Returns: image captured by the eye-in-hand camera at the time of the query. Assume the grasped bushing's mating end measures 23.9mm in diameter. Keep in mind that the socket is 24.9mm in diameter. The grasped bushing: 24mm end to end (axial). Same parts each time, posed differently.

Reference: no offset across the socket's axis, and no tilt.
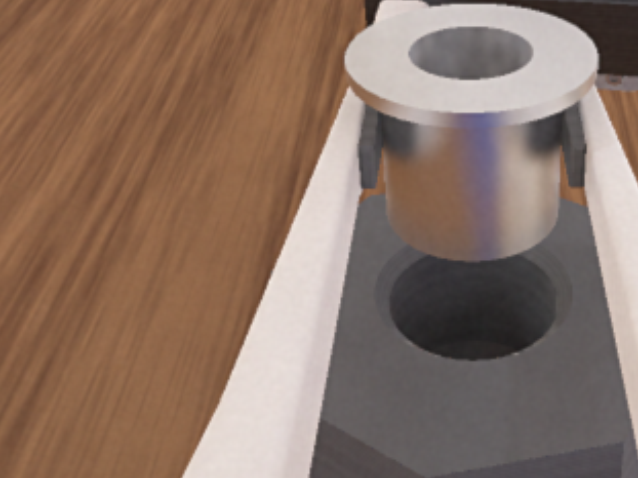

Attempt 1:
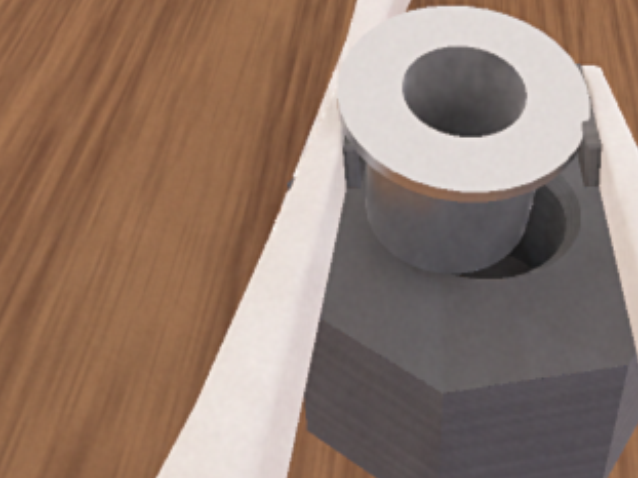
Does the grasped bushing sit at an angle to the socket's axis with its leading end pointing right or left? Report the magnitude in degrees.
4 degrees left
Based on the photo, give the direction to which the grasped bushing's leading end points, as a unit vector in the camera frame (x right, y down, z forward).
[-0.10, 0.71, 0.69]

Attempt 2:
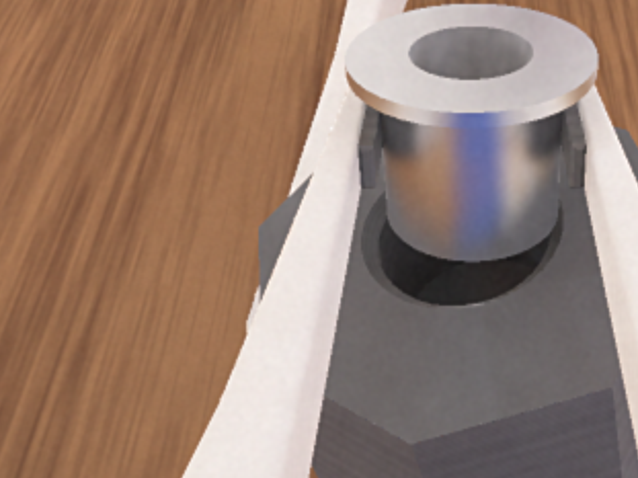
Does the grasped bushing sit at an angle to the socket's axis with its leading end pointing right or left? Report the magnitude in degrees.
10 degrees left
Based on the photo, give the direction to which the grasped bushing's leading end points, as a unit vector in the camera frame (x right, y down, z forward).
[0.02, 0.90, 0.43]

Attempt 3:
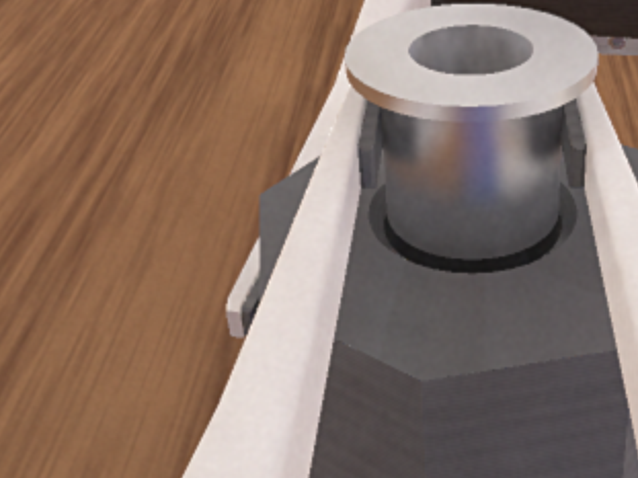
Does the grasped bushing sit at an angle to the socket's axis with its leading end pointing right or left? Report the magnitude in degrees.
0 degrees
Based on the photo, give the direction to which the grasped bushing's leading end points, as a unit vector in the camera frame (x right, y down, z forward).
[0.02, 0.91, 0.41]
